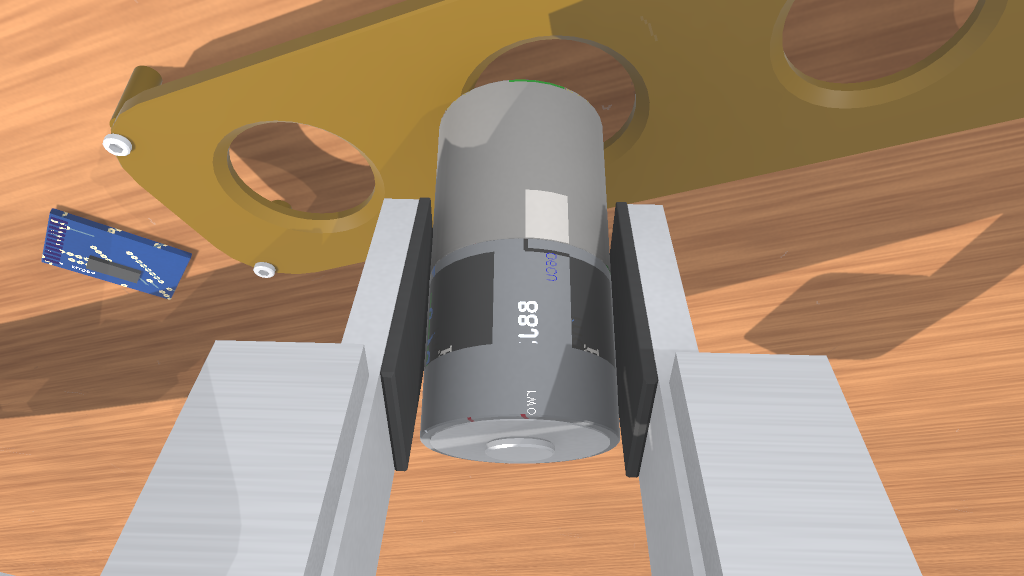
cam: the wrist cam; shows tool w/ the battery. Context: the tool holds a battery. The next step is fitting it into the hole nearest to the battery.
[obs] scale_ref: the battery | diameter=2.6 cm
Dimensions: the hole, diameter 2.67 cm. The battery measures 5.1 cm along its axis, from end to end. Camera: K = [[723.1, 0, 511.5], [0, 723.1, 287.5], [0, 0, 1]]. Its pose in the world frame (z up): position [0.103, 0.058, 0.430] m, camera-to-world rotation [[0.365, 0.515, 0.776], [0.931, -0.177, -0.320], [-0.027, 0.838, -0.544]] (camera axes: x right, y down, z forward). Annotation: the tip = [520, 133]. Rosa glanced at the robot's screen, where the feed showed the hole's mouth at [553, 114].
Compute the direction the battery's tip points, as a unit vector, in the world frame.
[-0.13, 0.03, -0.99]
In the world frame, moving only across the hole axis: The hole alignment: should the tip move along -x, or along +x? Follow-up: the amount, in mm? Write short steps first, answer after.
Move right ≈ 5.2 mm, along [0.35, 0.94, 0.00]
Move farther from the camera ≈ -0.7 mm, along [0.94, -0.35, 0.00]
x: 5.2 × 0.35 + -0.7 × 0.94 = 1.2 mm
Final answer: +x, 1.2 mm
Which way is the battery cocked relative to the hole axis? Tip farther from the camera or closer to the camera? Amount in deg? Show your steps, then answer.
Tip at [520, 133]
50 mm back along its center line: [519, 444]
If it were straight, that would be at [512, 428]
The difference has a component of 19.1 px farther from the camera
At about 2.95 px/mm, that's 19.1 / 2.95 = 6.5 mm
Its tail end leans asin(6.5 / 50) = 7° that way, so its tip points closer to the camera
Final answer: closer, 7°
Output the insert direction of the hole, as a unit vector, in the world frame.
[0.00, 0.00, -1.00]
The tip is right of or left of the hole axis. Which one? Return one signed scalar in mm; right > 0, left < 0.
-5.2
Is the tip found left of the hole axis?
yes
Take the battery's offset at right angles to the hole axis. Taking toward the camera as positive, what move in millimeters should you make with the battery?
0.7 mm
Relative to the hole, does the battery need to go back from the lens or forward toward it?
Forward toward the lens, 0.7 mm.
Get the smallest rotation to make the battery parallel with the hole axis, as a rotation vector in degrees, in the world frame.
[-2, -7, 0]
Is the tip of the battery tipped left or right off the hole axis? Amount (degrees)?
left, 1°
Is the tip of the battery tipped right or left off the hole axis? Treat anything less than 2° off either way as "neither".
neither
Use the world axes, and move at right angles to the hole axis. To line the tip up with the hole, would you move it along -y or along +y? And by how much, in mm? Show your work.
Move right ≈ 5.2 mm, along [0.35, 0.94, 0.00]
Move farther from the camera ≈ -0.7 mm, along [0.94, -0.35, 0.00]
y: 5.2 × 0.94 + -0.7 × -0.35 = 5.1 mm
Final answer: +y, 5.1 mm
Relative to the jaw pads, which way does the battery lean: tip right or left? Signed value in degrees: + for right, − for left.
-1
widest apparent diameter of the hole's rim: 165 px
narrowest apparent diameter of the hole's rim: 123 px
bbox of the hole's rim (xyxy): [471, 47, 636, 170]
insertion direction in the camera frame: [0.03, -0.84, 0.54]
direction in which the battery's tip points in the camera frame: [0.01, -0.90, 0.43]
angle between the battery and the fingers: 25°
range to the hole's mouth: 12.0 cm
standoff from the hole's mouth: 3.5 mm
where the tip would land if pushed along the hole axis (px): [521, 117]
